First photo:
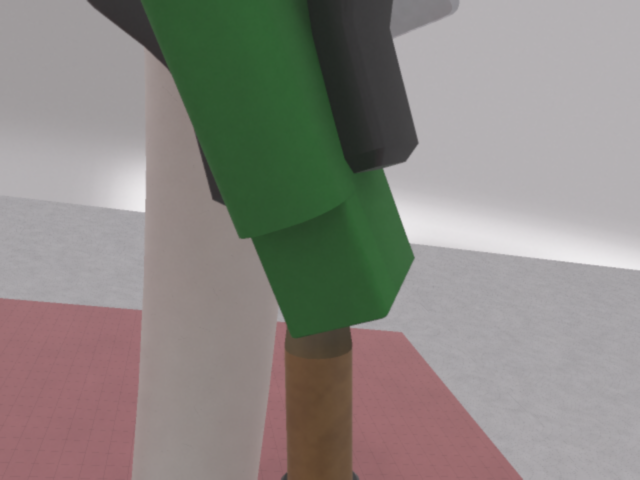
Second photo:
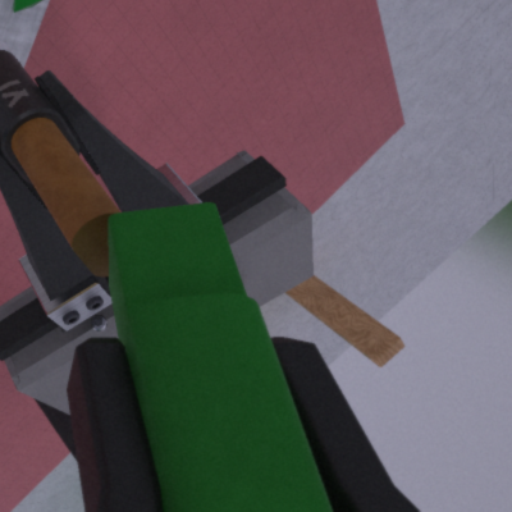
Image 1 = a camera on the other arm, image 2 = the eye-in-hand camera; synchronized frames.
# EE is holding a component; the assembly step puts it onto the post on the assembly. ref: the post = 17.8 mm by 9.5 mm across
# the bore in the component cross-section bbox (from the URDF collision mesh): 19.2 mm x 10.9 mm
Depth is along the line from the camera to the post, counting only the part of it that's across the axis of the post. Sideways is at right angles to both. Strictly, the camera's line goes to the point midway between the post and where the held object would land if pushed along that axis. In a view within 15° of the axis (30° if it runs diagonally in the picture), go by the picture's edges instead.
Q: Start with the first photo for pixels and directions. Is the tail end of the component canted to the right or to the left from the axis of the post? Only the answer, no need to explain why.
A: left
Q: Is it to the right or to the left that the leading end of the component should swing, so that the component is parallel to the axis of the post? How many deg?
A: 20 degrees left
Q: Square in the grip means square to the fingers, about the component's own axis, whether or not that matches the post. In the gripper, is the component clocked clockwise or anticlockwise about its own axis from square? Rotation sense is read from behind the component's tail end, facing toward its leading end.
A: anticlockwise
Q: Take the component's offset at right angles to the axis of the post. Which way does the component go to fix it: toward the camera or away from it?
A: Toward the camera, 1.4 mm.
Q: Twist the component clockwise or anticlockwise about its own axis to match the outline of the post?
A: anticlockwise
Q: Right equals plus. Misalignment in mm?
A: 5.8 mm
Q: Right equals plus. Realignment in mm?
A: -5.8 mm
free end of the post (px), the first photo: (318, 334)
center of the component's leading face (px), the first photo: (358, 296)
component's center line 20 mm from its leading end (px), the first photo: (308, 167)
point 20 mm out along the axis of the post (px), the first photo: (316, 198)
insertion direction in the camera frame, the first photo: [0.01, 0.97, 0.22]
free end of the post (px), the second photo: (108, 247)
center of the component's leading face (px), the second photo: (155, 248)
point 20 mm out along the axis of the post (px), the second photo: (179, 352)
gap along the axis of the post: 5.4 mm
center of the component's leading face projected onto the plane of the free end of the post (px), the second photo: (137, 223)
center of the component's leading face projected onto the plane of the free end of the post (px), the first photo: (358, 331)
